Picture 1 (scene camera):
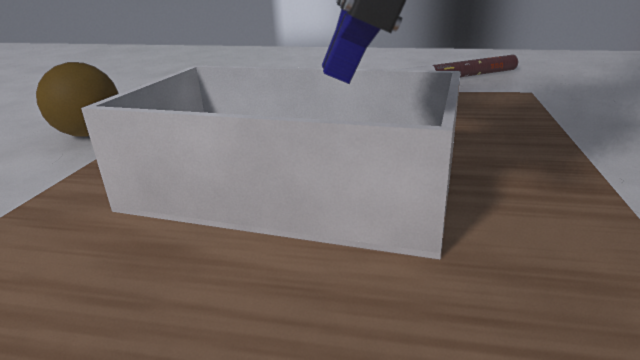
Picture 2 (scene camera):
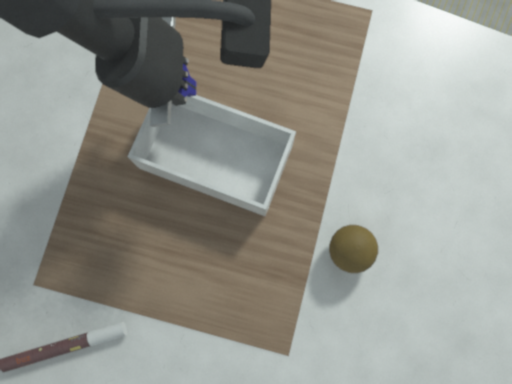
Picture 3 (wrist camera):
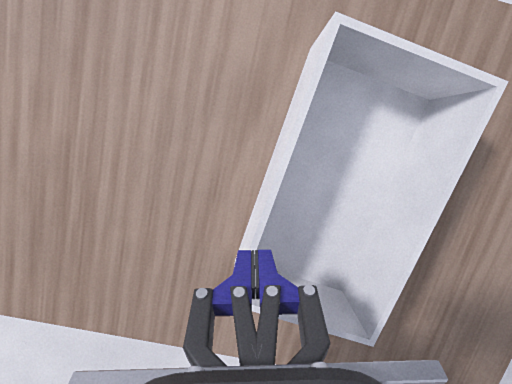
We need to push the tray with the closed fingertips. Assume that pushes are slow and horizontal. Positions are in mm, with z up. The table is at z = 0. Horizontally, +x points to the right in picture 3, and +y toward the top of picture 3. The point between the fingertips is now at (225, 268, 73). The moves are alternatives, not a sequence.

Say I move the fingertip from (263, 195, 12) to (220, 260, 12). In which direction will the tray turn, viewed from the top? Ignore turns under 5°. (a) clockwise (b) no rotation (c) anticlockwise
a

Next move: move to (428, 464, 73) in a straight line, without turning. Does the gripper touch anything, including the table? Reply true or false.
false

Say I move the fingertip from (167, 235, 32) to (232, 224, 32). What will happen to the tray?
It slides, and turns counterclockwise by about 20° (seen from above).
